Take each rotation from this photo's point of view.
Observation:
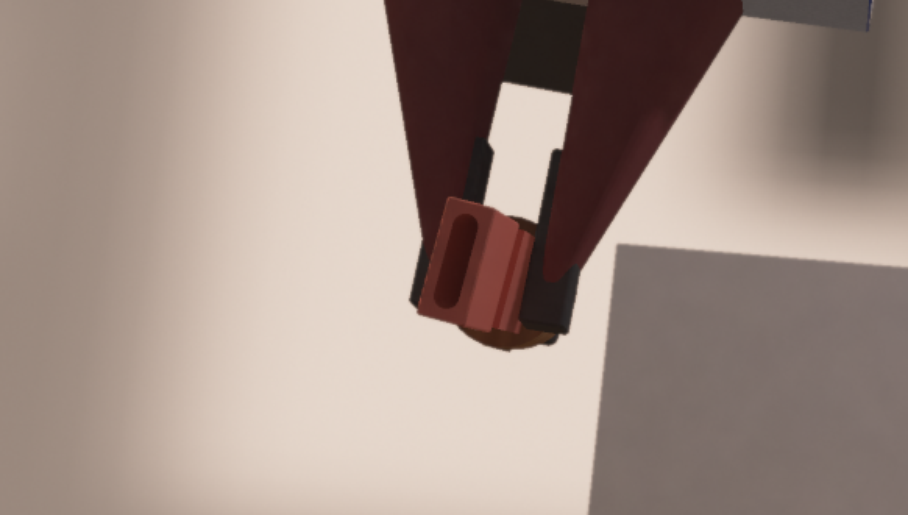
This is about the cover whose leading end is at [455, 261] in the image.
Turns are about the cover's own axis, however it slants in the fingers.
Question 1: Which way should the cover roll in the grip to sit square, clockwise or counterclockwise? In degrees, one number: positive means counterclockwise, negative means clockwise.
5
